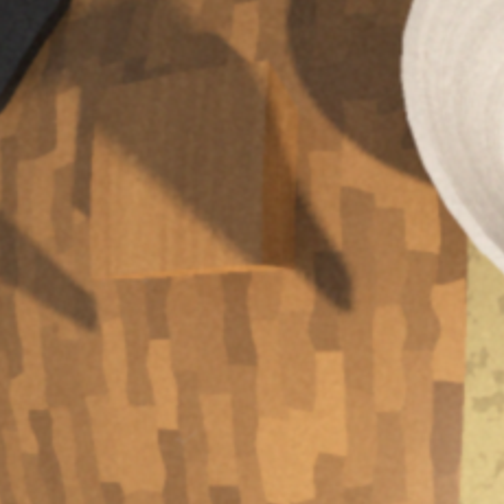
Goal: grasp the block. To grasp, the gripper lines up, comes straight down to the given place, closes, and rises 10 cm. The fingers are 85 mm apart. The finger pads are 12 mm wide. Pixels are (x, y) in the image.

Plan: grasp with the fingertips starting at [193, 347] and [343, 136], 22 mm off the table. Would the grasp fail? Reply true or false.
true
